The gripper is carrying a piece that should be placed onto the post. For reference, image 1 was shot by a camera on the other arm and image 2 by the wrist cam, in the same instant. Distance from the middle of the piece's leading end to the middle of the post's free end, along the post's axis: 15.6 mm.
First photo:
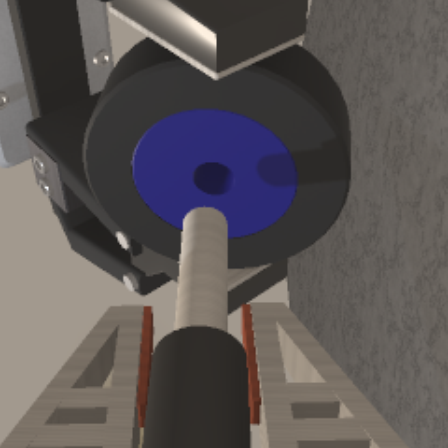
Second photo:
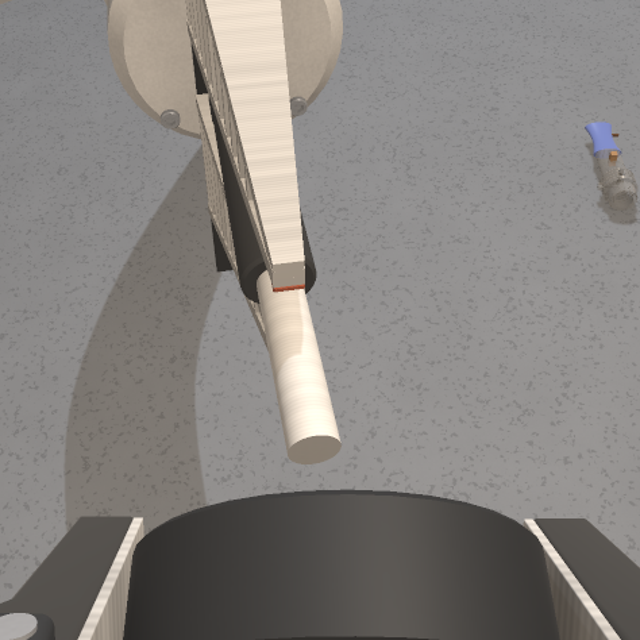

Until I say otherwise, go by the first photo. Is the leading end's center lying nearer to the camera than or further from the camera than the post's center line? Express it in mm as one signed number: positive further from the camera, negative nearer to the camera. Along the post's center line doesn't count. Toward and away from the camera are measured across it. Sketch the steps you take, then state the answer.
The first photo: leading end at [213, 178], post at [205, 225]
The second photo: leading end at [335, 560], post at [314, 450]
Let g be the gap along the axis, d the offset away from the first photo's camera, and s the offset to the right in the first photo
s ≈ 1.3 mm
In the first photo it looks 8.9 mm out along the axis: 0.56 g - 0.83 d + 0.01 s = 8.9
In the second photo it looks 14.2 mm out along the axis: 0.87 g + 0.05 d + 0.49 s = 14.2
Solving: g = 15.6 mm, d = -0.2 mm
=> -0.2
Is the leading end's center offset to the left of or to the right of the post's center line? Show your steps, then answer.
Leading end at [213, 178], post at [205, 225]
Gap along the axis ≈ 15.6 mm
Pushed straight on, it lands at [212, 224]
Its miss has a component of 7.5 px to the right
Scale that way ≈ 5.8 px/mm
Offset = 7.5 / 5.8 = 1.3 mm
=> Right
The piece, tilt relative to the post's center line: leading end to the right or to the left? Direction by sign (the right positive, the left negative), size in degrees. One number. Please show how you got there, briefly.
Leading end at [213, 178]
10 mm back along its center line: [220, 147]
If it were straight, that would be at [214, 153]
The difference has a component of 5.5 px to the right
At about 4.99 px/mm, that's 5.5 / 4.99 = 1.1 mm
Its back end leans asin(1.1 / 10) = 6° that way, so its leading end points to the left
=> -6
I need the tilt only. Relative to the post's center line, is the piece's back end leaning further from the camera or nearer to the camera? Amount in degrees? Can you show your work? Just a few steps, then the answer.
Leading end at [213, 178]
10 mm back along its center line: [220, 147]
If it were straight, that would be at [214, 153]
The difference has a component of 7.3 px nearer to the camera
At about 4.42 px/mm, that's 7.3 / 4.42 = 1.7 mm
Its back end leans asin(1.7 / 10) = 10° that way, so its leading end points further from the camera
=> Nearer, 10 degrees
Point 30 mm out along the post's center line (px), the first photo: [208, 144]
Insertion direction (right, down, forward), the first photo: [-0.02, 0.56, -0.83]
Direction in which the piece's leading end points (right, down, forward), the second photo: [0.01, -0.83, 0.55]
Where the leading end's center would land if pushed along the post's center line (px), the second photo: [313, 455]
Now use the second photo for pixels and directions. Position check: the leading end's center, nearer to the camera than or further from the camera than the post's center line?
Further
